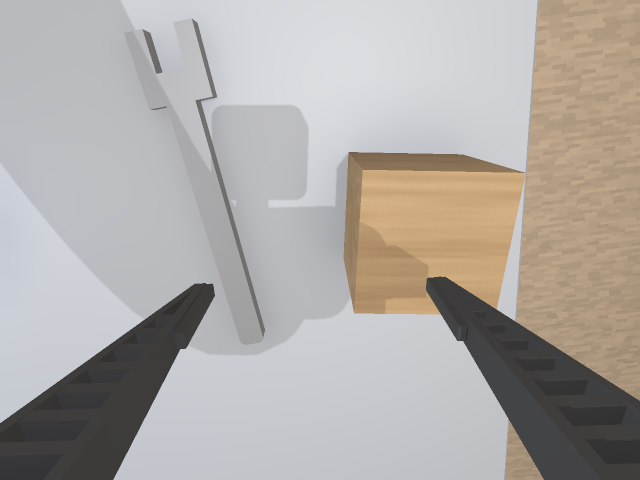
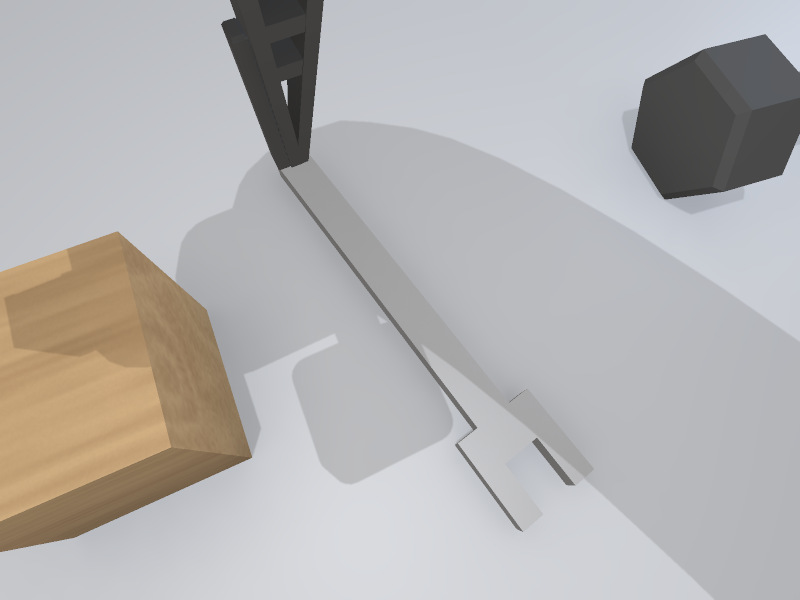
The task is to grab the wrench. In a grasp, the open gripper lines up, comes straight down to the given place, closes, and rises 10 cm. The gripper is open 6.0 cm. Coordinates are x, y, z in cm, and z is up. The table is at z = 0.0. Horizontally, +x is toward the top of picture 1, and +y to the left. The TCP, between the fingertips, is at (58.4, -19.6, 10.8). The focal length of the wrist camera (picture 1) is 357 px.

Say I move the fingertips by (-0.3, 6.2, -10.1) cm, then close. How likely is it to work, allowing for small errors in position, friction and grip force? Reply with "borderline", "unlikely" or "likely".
borderline
